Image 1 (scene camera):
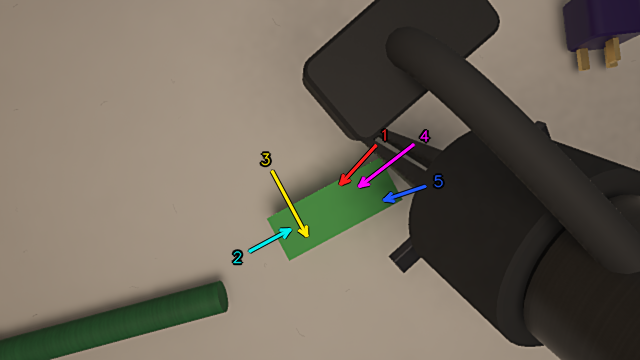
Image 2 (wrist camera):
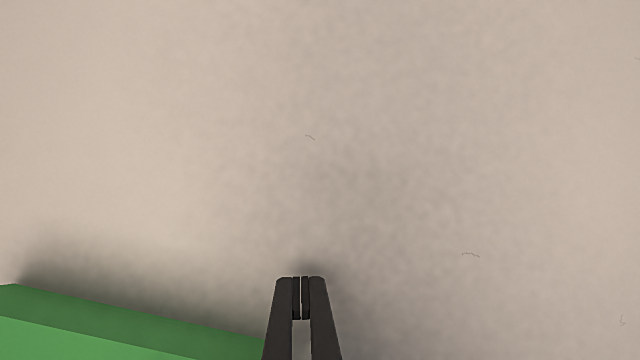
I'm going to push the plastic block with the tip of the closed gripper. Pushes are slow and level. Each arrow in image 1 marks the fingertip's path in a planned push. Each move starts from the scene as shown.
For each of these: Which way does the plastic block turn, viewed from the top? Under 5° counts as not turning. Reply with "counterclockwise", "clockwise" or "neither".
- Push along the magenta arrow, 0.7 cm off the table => neither
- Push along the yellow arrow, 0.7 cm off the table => counterclockwise
